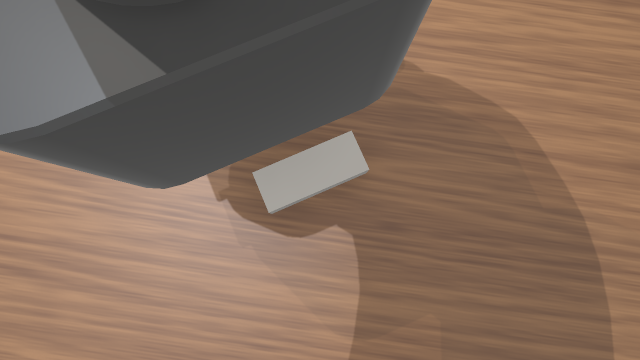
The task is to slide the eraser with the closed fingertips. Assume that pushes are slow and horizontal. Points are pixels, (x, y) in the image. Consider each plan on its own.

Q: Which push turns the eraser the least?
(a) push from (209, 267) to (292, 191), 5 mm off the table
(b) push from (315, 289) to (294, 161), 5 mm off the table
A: (a)
